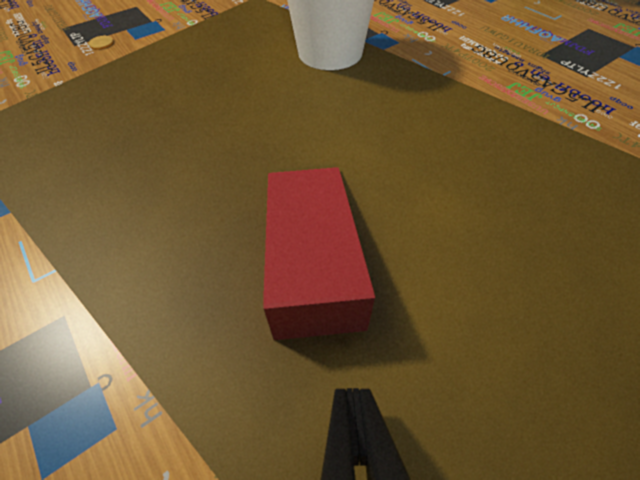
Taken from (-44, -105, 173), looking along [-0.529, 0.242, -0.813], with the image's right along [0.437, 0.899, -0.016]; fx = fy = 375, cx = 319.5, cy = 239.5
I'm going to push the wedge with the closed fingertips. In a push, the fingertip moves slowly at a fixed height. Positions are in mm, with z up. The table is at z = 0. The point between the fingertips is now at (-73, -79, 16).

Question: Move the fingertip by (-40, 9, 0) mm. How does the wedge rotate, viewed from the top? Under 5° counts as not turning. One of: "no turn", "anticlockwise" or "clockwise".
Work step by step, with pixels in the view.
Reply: The push goes from (352, 392) to (327, 302).
In the view, it goes mostly up.
The center of mass is at (312, 253).
The push's line passes through the center of mass.
Pushing up, through the center of mass, slides it with almost no turn.
Answer: no turn
